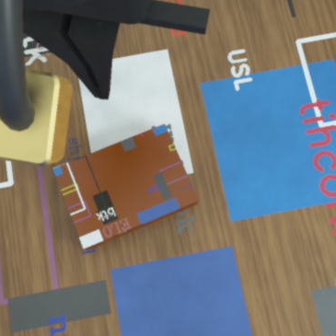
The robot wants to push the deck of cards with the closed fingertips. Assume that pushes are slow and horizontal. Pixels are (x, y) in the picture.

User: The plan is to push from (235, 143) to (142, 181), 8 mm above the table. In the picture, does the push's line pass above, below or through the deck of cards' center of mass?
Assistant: Through it

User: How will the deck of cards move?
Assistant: It slides along with almost no turn.
